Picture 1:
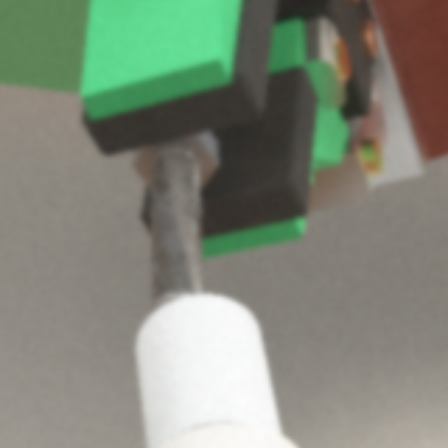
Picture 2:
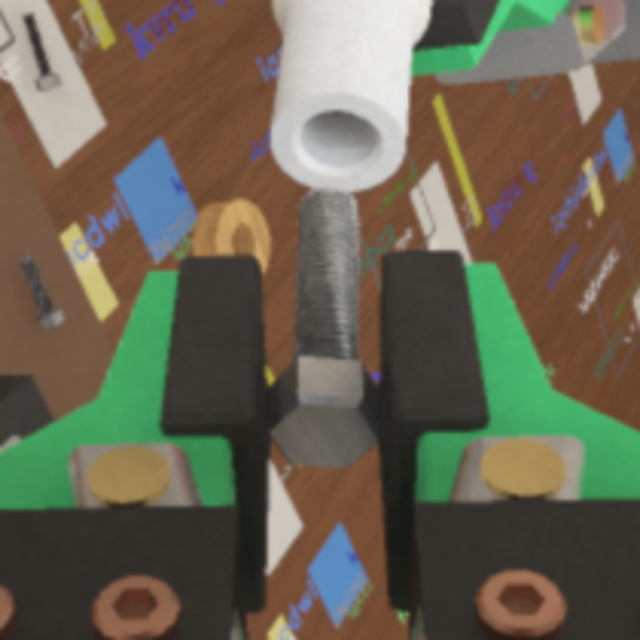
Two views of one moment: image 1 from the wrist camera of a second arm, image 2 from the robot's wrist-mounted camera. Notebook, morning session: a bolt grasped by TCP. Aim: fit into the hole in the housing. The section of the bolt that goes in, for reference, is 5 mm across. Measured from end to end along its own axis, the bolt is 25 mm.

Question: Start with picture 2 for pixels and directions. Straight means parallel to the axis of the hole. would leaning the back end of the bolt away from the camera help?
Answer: yes
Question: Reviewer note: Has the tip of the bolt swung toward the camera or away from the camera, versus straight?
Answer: The tip has swung 7.1° away from the camera.
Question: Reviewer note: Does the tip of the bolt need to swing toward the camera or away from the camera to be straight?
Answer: The tip needs to swing 7.1° toward the camera.
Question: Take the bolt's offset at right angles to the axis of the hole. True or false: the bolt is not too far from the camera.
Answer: False
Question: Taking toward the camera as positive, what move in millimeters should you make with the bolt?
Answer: 1.6 mm
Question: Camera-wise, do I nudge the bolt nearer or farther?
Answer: nearer
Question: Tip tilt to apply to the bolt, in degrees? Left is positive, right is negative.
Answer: -3.0°
